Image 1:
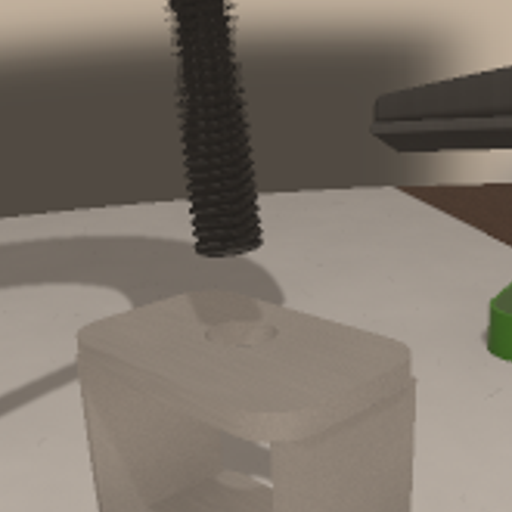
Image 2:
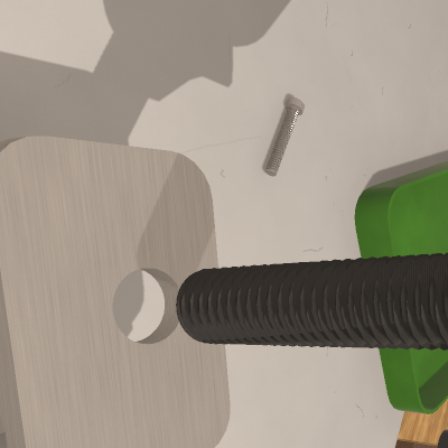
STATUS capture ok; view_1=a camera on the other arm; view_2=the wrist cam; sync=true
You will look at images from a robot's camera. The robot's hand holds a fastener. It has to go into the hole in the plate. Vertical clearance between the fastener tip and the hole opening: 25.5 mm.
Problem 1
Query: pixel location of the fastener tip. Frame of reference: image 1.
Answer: (229, 248)

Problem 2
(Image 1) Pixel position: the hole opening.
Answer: (241, 332)

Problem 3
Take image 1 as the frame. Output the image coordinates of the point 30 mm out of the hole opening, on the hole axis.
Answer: (237, 231)

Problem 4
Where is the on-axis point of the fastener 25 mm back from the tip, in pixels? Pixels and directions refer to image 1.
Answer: (218, 160)

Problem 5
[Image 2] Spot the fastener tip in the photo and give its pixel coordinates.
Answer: (208, 306)

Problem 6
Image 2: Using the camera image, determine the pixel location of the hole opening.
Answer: (149, 306)

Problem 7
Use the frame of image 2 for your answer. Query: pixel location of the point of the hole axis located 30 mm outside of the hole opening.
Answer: (228, 310)

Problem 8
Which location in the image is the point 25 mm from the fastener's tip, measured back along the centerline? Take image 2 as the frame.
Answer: (278, 305)

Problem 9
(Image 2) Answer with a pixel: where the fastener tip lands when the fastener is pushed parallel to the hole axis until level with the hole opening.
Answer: (142, 302)

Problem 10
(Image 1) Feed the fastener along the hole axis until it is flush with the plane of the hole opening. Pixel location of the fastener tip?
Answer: (233, 333)

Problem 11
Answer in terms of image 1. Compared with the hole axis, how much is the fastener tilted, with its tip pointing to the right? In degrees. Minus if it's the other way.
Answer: 5

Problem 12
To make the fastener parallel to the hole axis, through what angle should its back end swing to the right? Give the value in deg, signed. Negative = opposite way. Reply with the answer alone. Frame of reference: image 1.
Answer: 5

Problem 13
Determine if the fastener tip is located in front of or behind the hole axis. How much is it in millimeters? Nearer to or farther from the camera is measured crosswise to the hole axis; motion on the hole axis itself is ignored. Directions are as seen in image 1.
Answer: 0 mm

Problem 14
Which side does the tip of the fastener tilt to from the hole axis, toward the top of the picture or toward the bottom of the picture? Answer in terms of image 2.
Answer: down
